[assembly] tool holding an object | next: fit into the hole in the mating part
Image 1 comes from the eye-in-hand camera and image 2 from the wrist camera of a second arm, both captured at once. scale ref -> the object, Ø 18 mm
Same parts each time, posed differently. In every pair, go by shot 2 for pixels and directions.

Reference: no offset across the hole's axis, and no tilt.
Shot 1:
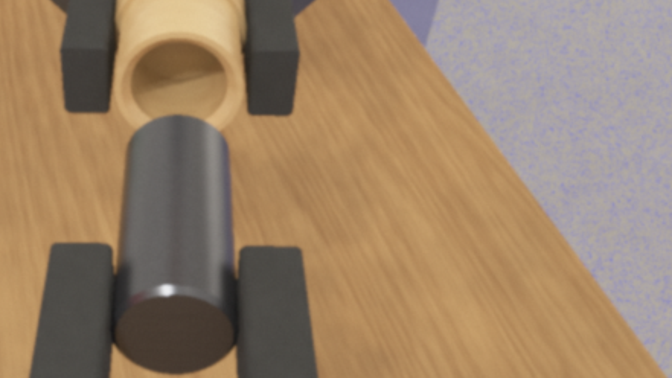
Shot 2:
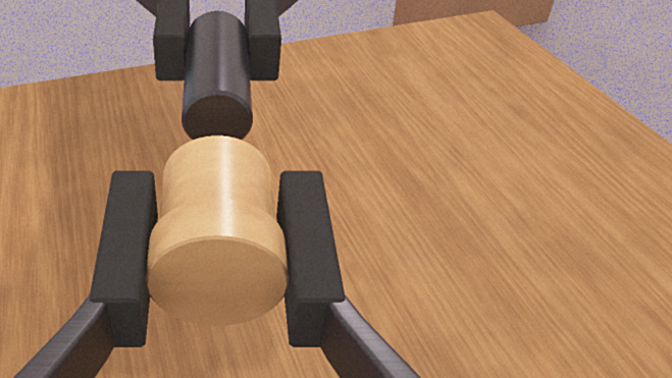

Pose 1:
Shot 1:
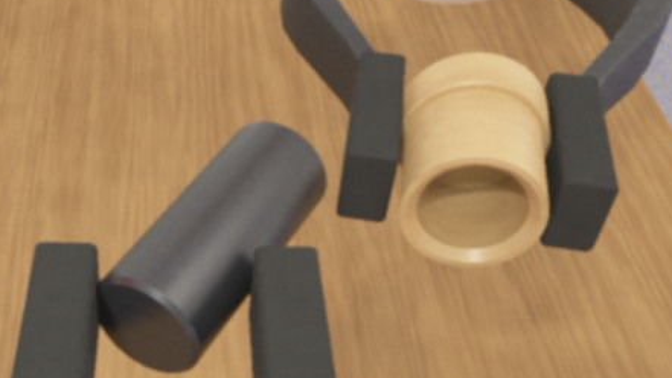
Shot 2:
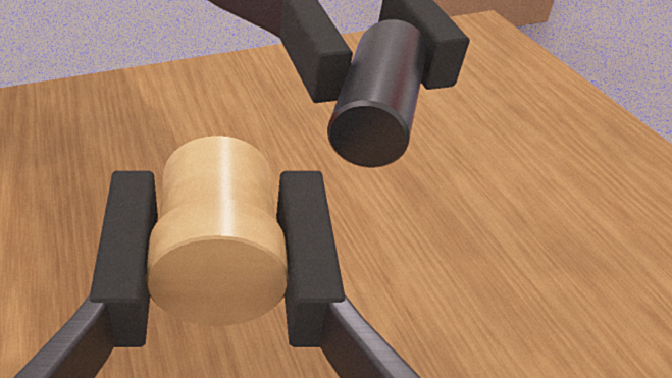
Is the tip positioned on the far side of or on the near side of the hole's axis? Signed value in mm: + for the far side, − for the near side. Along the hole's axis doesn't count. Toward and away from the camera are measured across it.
-2.0
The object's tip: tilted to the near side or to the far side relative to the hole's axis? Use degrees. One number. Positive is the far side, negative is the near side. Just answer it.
-6
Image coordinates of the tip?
(366, 137)
